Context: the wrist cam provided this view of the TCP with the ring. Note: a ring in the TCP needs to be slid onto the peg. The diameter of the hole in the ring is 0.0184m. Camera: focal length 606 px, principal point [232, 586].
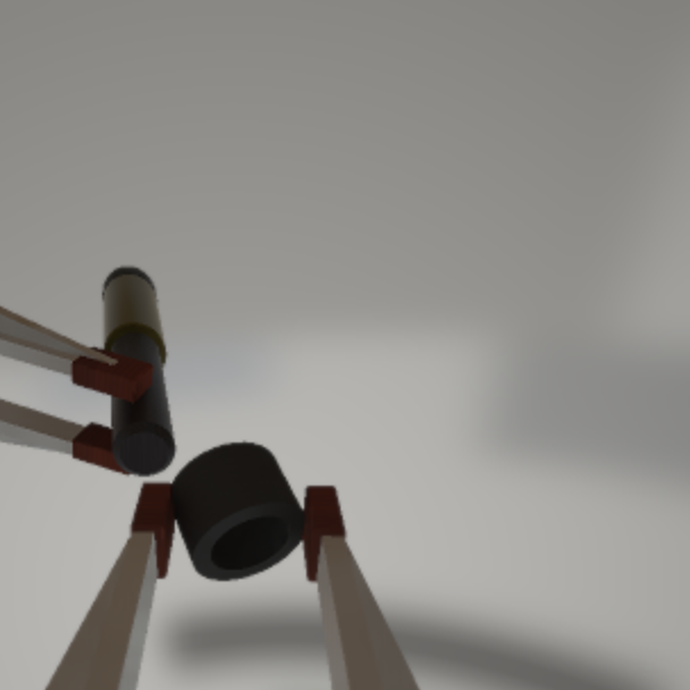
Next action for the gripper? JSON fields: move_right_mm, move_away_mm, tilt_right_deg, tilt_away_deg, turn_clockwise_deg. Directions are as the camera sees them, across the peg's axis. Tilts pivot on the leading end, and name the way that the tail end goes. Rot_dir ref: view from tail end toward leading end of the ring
{"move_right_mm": -18.0, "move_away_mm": 4.6, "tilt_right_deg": -10, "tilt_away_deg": -16, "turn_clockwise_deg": 0}

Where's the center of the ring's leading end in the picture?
[223, 484]

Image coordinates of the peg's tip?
[144, 453]

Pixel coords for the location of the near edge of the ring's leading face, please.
[223, 443]

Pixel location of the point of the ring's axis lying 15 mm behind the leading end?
[246, 534]

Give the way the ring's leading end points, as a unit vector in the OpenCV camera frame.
[-0.34, -0.81, 0.48]

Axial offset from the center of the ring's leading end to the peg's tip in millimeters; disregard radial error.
26.3 mm

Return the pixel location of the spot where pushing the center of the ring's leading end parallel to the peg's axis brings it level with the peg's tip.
[209, 427]

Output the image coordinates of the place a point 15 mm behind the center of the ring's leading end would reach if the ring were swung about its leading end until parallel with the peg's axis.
[233, 524]
